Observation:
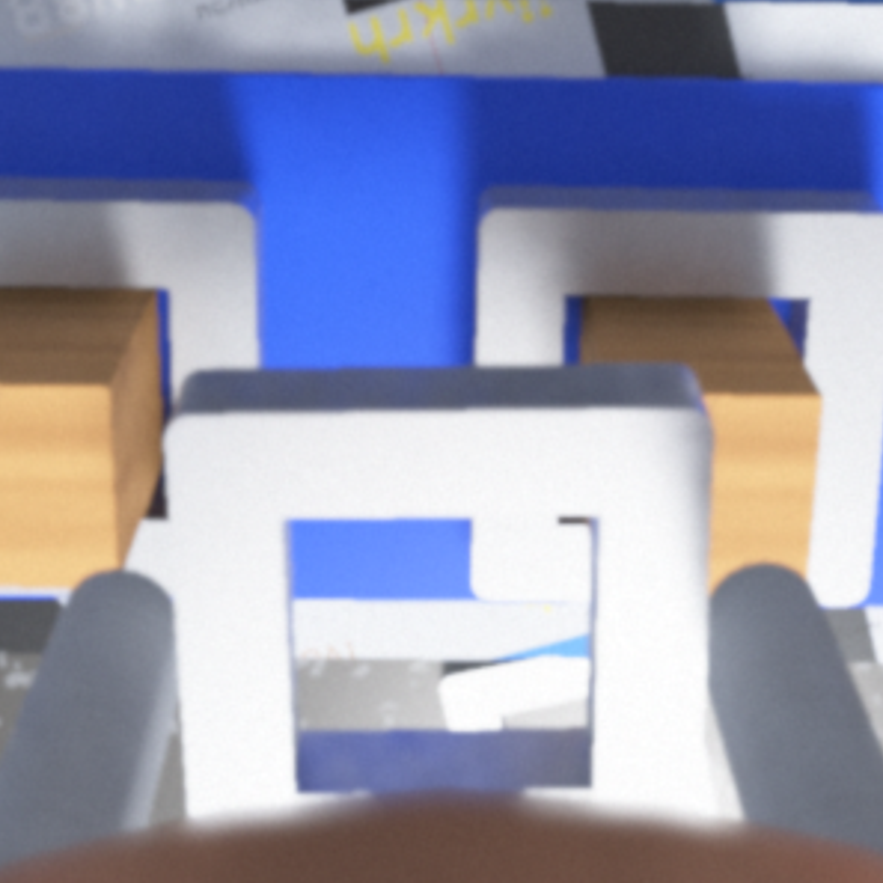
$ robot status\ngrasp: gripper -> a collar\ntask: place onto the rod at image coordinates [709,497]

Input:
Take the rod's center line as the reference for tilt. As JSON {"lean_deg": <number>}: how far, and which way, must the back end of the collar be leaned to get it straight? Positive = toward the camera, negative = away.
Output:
{"lean_deg": 3}
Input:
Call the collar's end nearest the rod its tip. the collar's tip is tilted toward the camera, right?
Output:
yes
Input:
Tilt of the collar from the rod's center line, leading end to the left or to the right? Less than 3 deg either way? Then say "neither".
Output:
neither
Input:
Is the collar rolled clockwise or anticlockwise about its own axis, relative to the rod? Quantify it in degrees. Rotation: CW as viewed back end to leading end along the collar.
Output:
Anticlockwise, 1 deg
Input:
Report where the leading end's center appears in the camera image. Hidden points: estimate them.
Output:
(441, 598)
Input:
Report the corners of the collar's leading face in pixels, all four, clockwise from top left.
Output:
(177, 367), (697, 361), (679, 808), (206, 816)
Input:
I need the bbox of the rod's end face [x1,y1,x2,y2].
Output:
[599, 394, 824, 597]
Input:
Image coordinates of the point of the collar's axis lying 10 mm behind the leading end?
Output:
(442, 652)
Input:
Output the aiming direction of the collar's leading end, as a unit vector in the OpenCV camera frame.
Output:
[-0.03, -0.41, 0.91]
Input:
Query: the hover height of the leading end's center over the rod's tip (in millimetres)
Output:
16.9 mm
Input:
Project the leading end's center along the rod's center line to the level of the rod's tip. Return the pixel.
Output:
(440, 527)
